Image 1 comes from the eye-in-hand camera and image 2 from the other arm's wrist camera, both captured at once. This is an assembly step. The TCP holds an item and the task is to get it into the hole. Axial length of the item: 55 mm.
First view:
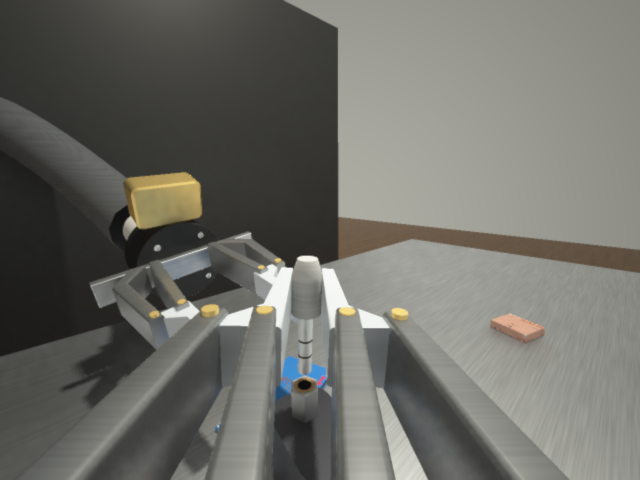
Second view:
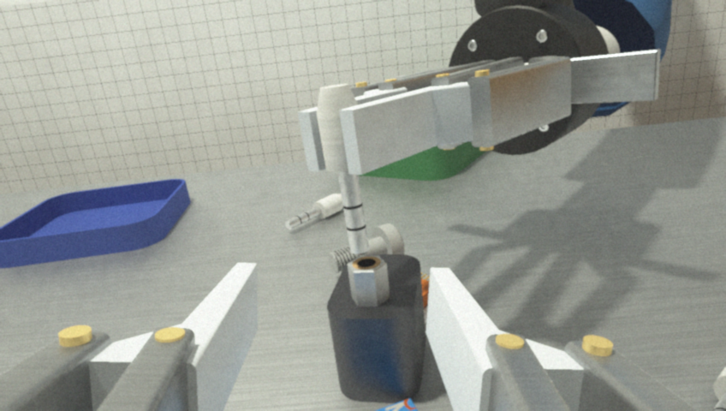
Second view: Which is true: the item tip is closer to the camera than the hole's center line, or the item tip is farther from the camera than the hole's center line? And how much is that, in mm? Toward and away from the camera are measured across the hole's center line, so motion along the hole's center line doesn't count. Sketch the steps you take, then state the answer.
The second view: tip at (360, 252), hole at (366, 262)
The first view: tip at (304, 371), hole at (304, 385)
Let g be the gap along the axis, d the offset away from the second view's camera, and s the offset to the right in the second view
s ≈ -1.7 mm
In the second view it looks 3.7 mm out along the axis: 0.89 g + 0.45 d = 3.7
In the first view it looks 5.4 mm out along the axis: 0.78 g - 0.47 d - 0.42 s = 5.4
Solving: g = 5.0 mm, d = -1.7 mm
So: Closer, 1.7 mm
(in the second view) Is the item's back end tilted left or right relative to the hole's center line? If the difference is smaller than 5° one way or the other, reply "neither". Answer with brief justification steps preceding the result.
Tip at (360, 252)
50 mm back along its center line: (336, 102)
If it were straight, that would be at (341, 102)
The difference has a component of 4.9 px left
At about 3.32 px/mm, that's 4.9 / 3.32 = 1.5 mm
Its back end leans asin(1.5 / 50) = 2° that way, so its tip points right
So: neither
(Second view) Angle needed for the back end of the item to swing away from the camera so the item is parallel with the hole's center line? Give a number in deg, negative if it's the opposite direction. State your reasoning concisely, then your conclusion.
If it were straight, the item would be seen about 64° from end-on
It's seen about 67° from end-on
Its back end leans 67 - 64 = 3° farther from the camera, so its tip points closer to the camera
So: -3
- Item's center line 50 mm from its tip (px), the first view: (307, 269)
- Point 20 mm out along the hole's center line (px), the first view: (303, 345)
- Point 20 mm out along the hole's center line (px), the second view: (360, 208)
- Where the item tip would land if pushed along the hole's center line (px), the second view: (362, 265)
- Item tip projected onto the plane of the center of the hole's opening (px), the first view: (304, 381)
